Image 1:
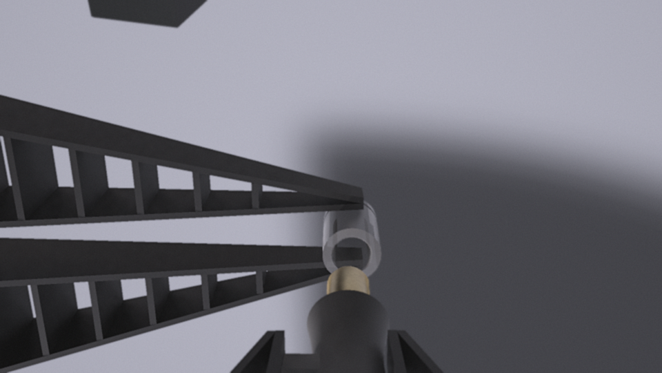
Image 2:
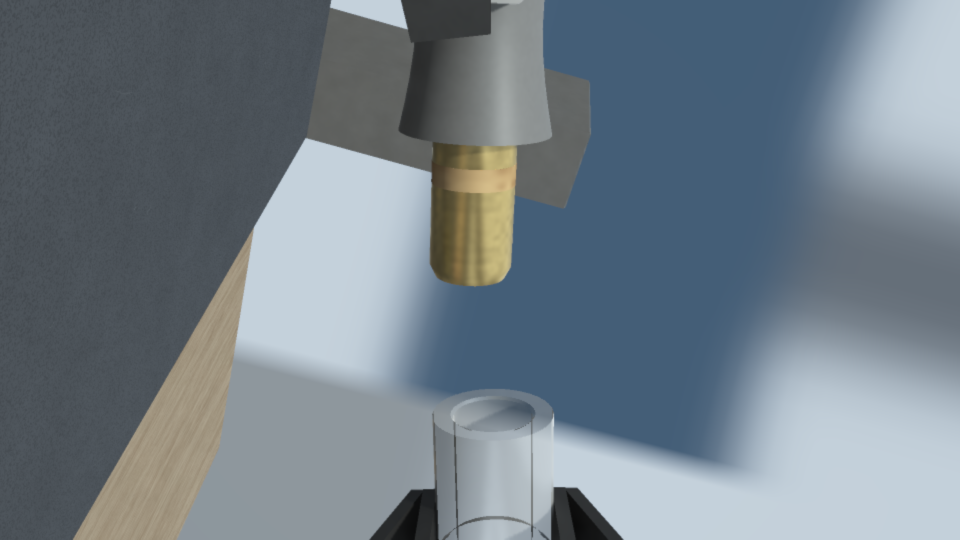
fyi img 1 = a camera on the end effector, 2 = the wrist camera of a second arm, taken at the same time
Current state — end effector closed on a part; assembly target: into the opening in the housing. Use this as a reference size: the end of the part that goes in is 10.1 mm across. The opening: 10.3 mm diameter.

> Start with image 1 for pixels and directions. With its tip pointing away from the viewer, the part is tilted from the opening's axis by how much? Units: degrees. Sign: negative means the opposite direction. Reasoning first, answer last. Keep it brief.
Tip at [348, 281]
30 mm back along its center line: [348, 360]
If it were straight, that would be at [351, 353]
The difference has a component of 7.1 px away from the viewer
At about 4.2 px/mm, that's 7.1 / 4.2 = 1.7 mm
Its tail end leans asin(1.7 / 30) = 3° that way, so its tip points toward the viewer
Answer: -3

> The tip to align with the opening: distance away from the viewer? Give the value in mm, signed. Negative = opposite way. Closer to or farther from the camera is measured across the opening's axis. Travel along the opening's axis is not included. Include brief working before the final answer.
Image 1: tip at [348, 281], opening at [351, 255]
Image 2: tip at [469, 275], opening at [492, 413]
Let g be the gap along the axis, d the offset away from image 1's camera, and s the offset to the right in image 1
s ≈ -1.3 mm
In image 1 it looks 6.2 mm out along the axis: 0.45 g + 0.89 d + 0.01 s = 6.2
In image 2 it looks 16.9 mm out along the axis: 0.91 g + 0.02 d + 0.42 s = 16.9
Solving: g = 19.2 mm, d = -2.7 mm
Answer: 2.7

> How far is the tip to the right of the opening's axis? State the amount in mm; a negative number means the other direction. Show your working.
Tip at [348, 281], opening at [351, 255]
Gap along the axis ≈ 19.3 mm
Pushed straight in, it lands at [346, 246]
Its miss has a component of 4.7 px to the left
Scale that way ≈ 3.71 px/mm
Offset = 4.7 / 3.71 = 1.3 mm
Answer: -1.3
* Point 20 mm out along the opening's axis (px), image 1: [353, 292]
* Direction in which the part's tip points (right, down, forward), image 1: [0.02, -0.41, 0.91]
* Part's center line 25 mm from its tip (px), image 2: [477, 70]
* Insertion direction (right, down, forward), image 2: [0.02, 0.96, 0.29]
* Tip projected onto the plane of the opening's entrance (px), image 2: [472, 418]

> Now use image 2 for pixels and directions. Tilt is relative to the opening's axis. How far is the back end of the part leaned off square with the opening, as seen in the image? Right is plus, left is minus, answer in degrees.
3°

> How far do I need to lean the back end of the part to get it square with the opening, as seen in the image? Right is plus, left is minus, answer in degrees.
-3°

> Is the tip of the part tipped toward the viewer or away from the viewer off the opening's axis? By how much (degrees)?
Away, 1°
